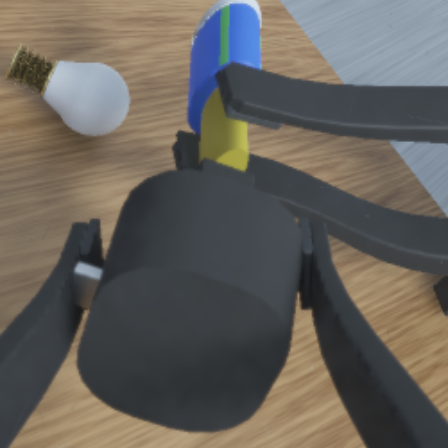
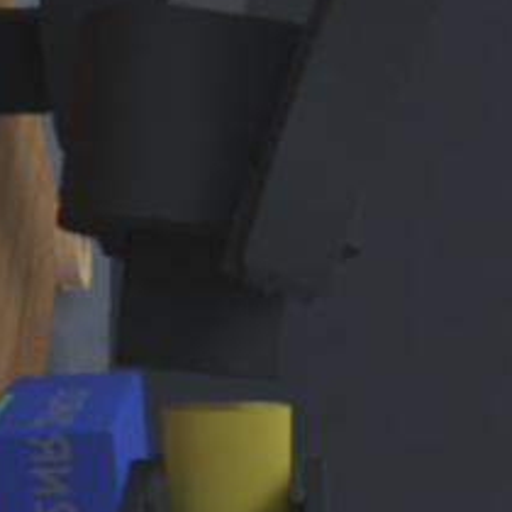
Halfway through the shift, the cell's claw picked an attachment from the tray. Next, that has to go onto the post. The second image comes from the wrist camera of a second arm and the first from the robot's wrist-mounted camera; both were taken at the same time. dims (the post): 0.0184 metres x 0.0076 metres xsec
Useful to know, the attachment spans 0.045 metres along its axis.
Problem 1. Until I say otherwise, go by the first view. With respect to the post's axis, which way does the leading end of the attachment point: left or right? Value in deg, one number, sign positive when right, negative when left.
6
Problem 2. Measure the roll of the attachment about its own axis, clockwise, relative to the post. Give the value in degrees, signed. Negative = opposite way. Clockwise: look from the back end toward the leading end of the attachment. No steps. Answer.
-10
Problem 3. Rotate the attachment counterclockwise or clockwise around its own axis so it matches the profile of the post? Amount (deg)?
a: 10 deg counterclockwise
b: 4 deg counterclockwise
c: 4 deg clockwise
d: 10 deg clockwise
d
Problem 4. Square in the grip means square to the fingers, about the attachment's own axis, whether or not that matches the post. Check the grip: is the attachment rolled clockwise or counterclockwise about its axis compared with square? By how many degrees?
clockwise, 20 deg
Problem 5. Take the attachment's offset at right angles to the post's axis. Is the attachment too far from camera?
Yes
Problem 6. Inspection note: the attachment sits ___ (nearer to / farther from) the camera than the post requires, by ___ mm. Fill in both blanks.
Farther from, 4 mm
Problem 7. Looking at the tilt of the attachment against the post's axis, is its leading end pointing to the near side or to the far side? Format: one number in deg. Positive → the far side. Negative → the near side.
9
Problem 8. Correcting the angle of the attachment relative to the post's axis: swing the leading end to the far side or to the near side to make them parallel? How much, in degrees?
near side, 9 deg
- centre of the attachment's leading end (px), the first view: [213, 205]
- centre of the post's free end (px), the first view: [222, 176]
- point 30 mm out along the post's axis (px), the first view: [220, 283]
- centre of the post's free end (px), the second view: [226, 406]
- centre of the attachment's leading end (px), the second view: [195, 373]
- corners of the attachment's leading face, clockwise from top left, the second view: [114, 365], [266, 379], [280, 380], [117, 365]
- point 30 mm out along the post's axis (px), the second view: [223, 193]
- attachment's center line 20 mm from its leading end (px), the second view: [207, 232]
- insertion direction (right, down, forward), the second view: [0.00, 0.97, 0.23]
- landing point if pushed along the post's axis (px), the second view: [196, 406]
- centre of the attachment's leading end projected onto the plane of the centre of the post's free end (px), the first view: [213, 189]
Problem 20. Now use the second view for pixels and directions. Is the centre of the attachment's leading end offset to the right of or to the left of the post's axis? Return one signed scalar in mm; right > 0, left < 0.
-4
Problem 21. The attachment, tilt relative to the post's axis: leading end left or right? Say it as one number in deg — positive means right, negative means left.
-6
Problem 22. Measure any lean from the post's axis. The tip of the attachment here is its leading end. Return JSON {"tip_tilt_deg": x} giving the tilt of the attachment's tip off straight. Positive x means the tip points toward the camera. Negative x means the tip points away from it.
{"tip_tilt_deg": 10}
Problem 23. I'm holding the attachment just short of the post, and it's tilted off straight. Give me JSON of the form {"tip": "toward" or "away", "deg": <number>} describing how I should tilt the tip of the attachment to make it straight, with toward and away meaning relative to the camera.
{"tip": "away", "deg": 10}
